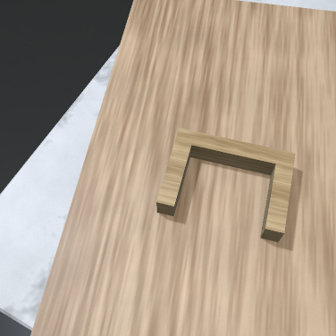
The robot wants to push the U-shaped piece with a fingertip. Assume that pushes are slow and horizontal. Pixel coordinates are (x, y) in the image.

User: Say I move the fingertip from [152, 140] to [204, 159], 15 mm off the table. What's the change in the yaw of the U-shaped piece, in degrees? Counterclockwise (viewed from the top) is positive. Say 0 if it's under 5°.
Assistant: 0

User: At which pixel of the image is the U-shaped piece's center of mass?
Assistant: [228, 172]

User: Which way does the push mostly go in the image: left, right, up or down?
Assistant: right
